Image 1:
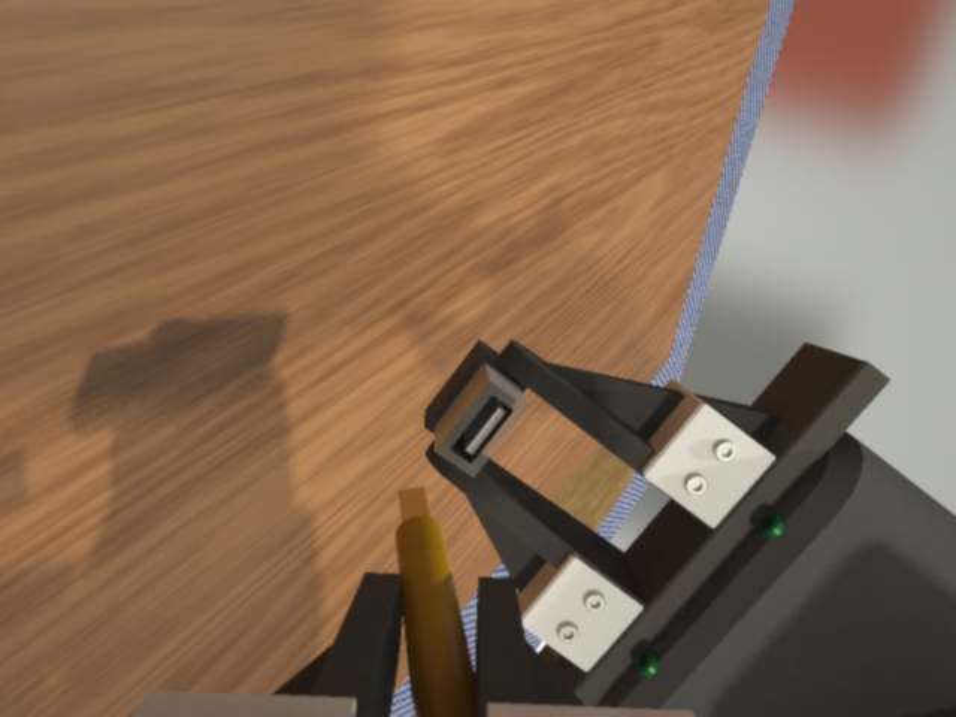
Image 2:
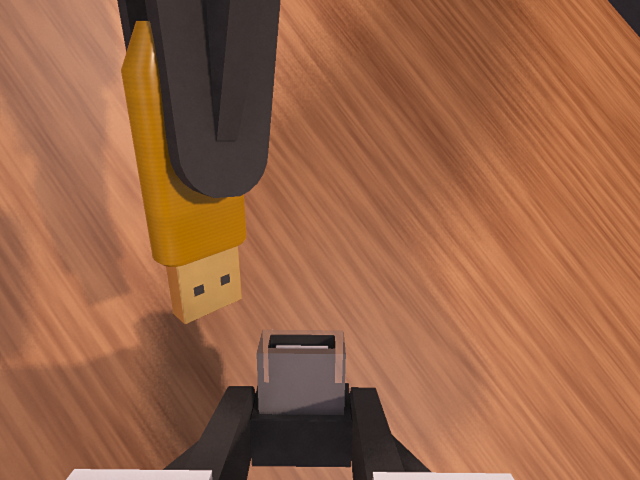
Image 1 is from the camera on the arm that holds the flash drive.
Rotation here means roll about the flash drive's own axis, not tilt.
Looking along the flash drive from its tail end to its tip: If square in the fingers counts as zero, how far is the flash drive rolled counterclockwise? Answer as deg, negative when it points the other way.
+9
